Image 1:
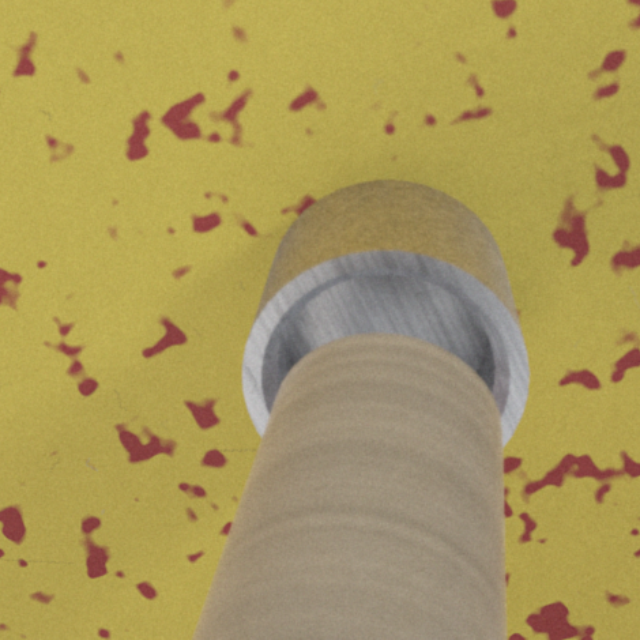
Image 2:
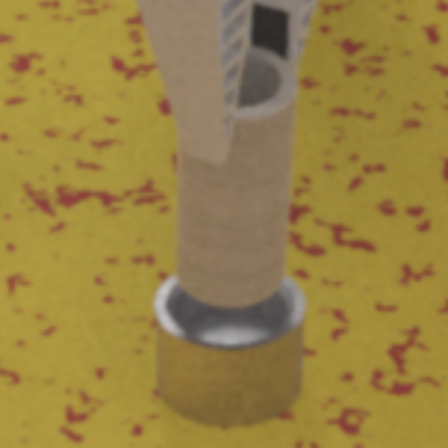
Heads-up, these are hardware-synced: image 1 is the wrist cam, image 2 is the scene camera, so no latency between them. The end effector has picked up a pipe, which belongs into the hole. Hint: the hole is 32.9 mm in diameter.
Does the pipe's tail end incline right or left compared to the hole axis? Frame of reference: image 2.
right
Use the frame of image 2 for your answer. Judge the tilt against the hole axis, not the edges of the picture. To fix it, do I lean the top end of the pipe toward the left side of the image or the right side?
Left side
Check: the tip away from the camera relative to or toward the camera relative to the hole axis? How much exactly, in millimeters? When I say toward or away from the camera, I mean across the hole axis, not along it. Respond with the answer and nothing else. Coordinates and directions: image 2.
0 mm
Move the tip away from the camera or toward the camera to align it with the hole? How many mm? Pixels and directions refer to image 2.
0 mm
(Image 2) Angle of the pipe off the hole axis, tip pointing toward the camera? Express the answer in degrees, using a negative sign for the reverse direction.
-7
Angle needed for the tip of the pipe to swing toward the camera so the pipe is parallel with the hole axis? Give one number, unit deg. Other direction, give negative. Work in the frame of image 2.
+7
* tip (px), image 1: [386, 429]
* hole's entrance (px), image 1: [385, 381]
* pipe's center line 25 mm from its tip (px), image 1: [360, 592]
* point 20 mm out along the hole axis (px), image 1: [382, 474]
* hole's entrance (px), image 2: [230, 304]
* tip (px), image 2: [229, 269]
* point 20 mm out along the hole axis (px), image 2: [230, 245]
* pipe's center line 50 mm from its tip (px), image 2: [236, 126]
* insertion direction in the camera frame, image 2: [0.02, 0.73, 0.68]
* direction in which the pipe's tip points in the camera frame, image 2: [-0.01, 0.65, 0.76]
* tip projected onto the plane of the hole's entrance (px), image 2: [229, 303]
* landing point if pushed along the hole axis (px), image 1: [388, 379]
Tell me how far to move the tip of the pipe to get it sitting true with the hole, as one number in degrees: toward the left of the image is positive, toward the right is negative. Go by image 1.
5°
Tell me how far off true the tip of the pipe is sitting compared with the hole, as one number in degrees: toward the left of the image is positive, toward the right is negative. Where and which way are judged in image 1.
-5°
